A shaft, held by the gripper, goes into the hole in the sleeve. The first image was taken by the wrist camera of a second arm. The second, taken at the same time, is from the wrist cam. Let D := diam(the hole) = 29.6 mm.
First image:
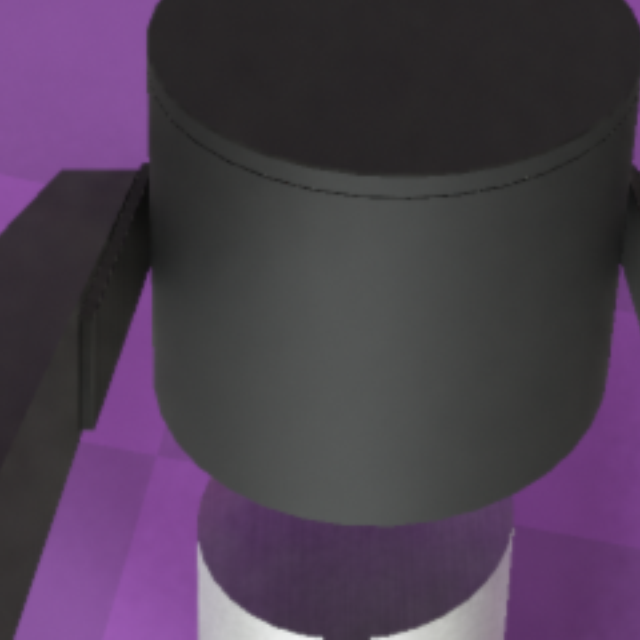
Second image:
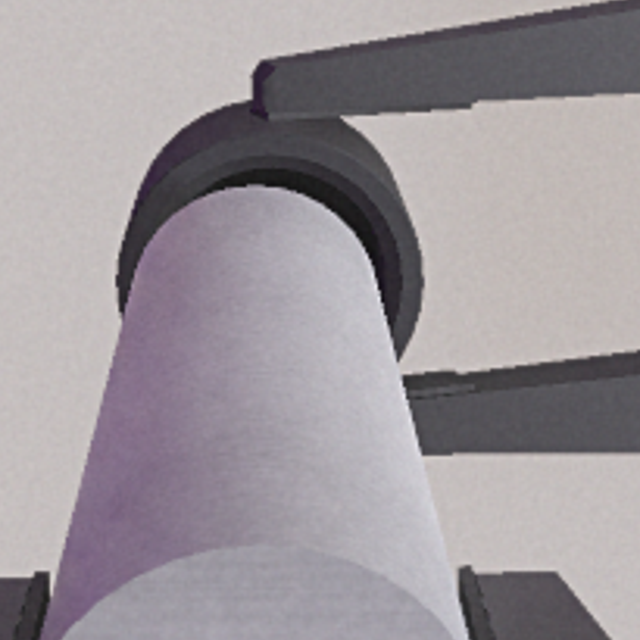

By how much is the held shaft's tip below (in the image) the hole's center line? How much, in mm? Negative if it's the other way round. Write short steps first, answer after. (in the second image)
Tip at [255, 306], hole at [271, 283]
Gap along the axis ≈ 20.3 mm
Pushed straight in, it lands at [255, 270]
Its miss has a component of 13.6 px up in the image
Scale that way ≈ 7.59 px/mm
Offset = 13.6 / 7.59 = 1.8 mm
Final answer: -1.8
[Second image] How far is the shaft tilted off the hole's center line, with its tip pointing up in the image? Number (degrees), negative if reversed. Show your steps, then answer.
Tip at [255, 306]
50 mm back along its center line: [255, 429]
If it were straight, that would be at [255, 426]
The difference has a component of 2.7 px down in the image
At about 10.11 px/mm, that's 2.7 / 10.11 = 0.3 mm
Its rear end leans asin(0.3 / 50) = 0° that way
Final answer: 0
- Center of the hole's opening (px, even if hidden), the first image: [385, 354]
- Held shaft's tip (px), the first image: [358, 509]
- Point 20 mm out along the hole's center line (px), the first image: [376, 524]
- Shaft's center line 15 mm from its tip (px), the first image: [354, 625]
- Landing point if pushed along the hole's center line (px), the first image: [365, 339]
